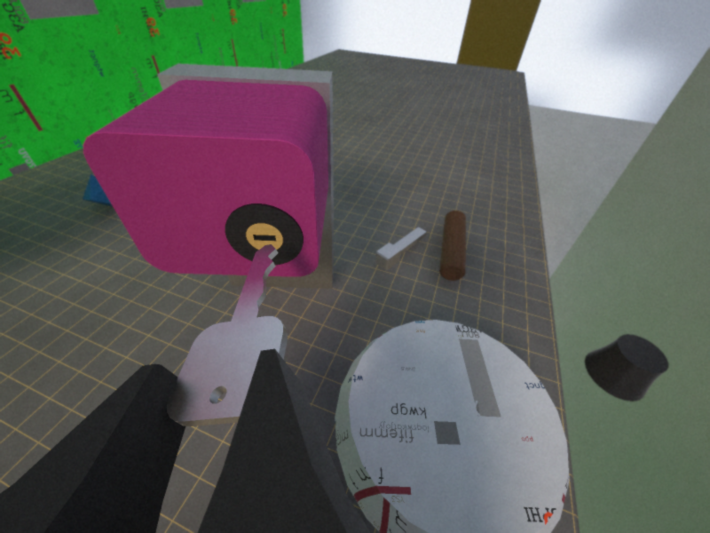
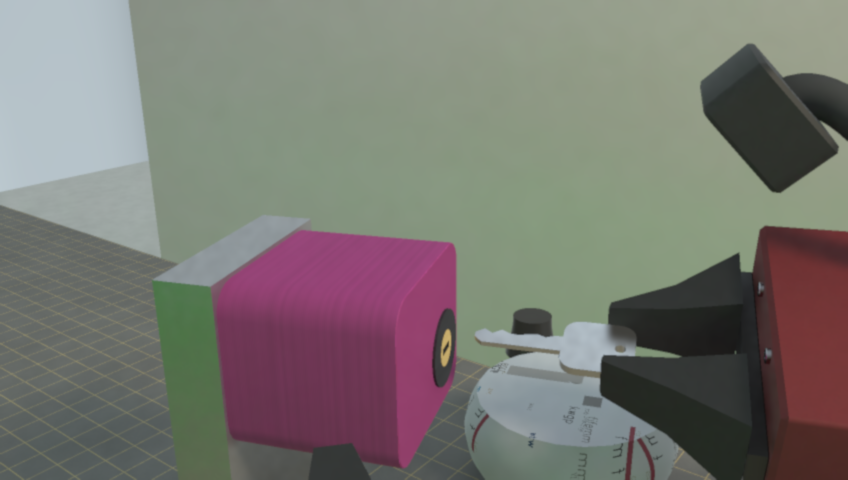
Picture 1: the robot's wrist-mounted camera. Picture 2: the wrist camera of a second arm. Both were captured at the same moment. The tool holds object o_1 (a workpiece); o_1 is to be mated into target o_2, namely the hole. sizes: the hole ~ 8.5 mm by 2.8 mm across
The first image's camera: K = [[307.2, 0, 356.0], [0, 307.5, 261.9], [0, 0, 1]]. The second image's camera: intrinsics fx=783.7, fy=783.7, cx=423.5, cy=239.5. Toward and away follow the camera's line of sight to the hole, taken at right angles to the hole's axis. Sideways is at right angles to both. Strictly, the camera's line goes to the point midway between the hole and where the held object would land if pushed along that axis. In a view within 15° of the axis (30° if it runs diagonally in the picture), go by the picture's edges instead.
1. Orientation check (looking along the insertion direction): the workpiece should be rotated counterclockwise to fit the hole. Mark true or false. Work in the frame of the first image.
False
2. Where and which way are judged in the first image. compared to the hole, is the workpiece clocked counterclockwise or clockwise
counterclockwise
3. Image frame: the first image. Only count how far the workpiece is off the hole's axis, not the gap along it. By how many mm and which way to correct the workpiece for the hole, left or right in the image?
3 mm left
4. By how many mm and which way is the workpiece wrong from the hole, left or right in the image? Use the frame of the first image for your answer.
3 mm right
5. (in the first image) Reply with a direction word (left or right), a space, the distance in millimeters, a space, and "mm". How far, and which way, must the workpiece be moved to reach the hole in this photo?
left 3 mm
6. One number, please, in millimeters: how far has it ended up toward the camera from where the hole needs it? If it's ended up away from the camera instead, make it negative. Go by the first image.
+6 mm
